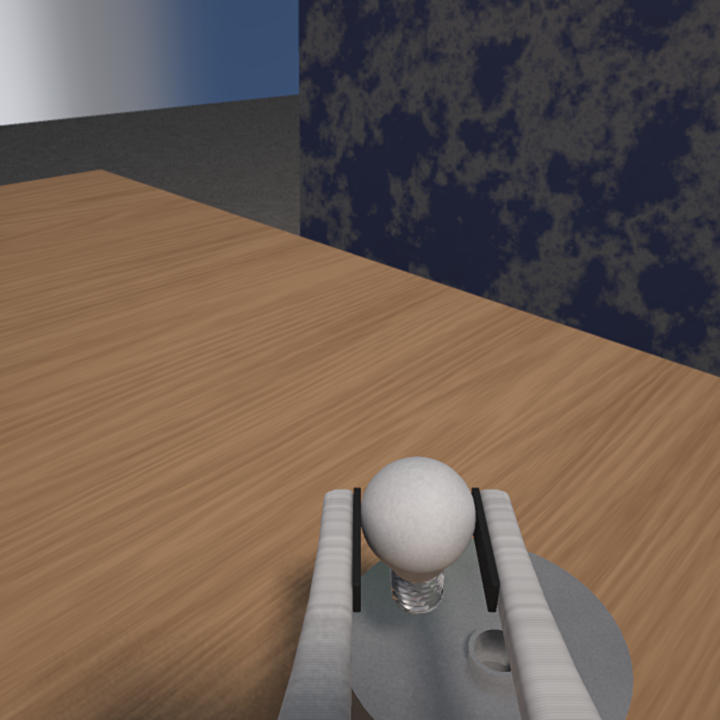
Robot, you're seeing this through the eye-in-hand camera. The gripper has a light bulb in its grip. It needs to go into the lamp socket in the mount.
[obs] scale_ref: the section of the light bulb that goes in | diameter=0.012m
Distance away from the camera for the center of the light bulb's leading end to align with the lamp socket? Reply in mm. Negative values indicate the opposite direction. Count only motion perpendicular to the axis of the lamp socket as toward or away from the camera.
11.7
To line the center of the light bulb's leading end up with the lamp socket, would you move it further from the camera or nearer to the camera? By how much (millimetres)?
further, 11.7 mm
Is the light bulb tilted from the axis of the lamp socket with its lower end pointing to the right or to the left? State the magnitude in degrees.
right, 2 degrees
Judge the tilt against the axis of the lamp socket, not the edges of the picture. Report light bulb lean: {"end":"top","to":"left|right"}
{"end":"top","to":"left"}
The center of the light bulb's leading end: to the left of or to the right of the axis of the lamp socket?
left
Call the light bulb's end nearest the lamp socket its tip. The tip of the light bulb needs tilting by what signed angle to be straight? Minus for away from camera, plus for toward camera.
+10°
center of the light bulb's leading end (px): (416, 592)
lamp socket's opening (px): (499, 650)
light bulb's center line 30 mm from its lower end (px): (417, 501)
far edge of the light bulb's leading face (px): (421, 571)
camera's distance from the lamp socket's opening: 19.5 cm
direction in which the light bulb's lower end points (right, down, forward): [0.04, 0.80, 0.60]
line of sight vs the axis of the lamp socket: 41 degrees
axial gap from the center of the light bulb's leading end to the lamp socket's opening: 26.0 mm
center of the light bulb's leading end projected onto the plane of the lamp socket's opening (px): (409, 670)
